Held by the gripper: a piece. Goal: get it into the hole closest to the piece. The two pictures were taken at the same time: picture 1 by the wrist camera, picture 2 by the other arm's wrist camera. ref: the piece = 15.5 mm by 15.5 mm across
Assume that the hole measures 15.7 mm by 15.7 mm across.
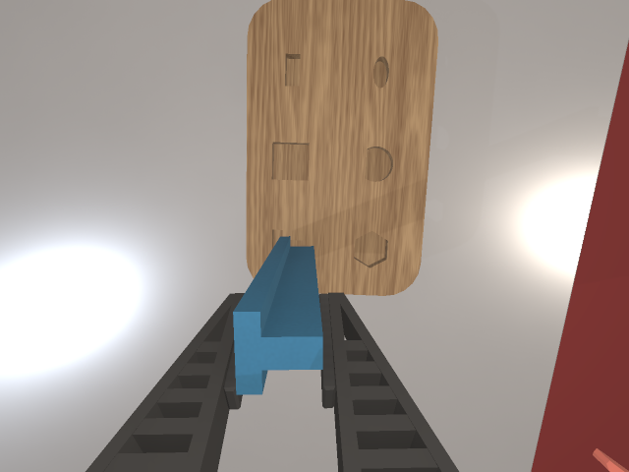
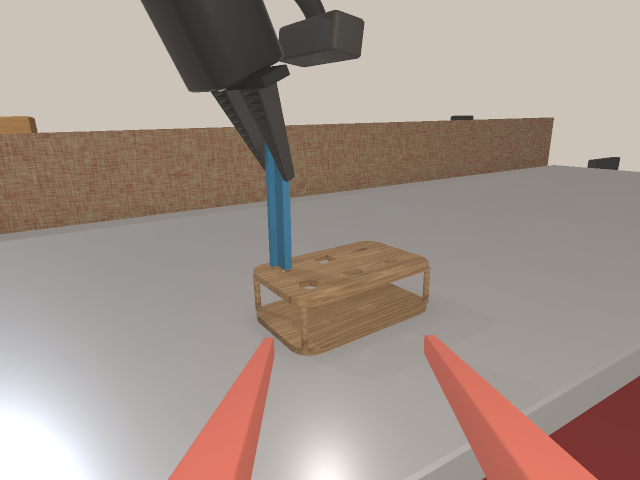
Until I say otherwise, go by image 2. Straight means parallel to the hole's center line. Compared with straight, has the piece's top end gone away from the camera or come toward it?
Toward

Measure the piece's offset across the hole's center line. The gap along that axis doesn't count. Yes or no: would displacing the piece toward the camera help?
No

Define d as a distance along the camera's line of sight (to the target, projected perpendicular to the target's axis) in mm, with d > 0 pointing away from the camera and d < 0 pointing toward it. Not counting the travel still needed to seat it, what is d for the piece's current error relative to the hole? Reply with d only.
-5.0

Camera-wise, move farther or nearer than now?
Farther
